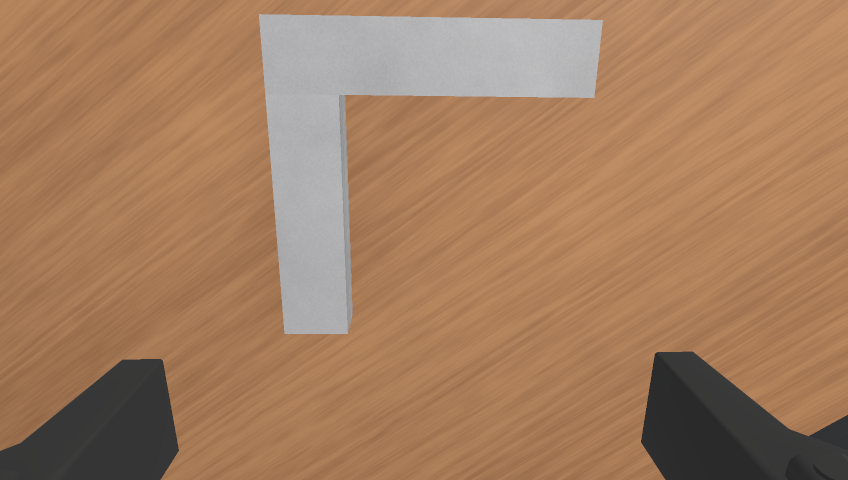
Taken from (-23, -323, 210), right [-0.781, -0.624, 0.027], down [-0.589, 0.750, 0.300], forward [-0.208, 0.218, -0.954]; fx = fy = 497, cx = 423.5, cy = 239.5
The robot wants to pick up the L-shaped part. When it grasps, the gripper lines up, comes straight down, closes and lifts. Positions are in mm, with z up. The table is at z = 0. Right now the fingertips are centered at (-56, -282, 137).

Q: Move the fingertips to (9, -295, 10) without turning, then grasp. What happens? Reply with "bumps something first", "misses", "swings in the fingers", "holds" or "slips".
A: bumps something first

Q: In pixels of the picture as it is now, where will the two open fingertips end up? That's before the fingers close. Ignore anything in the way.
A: (188, 90) and (404, 90)

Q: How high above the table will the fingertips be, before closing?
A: 10 mm

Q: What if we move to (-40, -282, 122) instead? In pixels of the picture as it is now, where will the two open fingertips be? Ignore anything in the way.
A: (131, 316) and (557, 311)

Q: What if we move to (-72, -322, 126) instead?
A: (392, 269) and (838, 265)
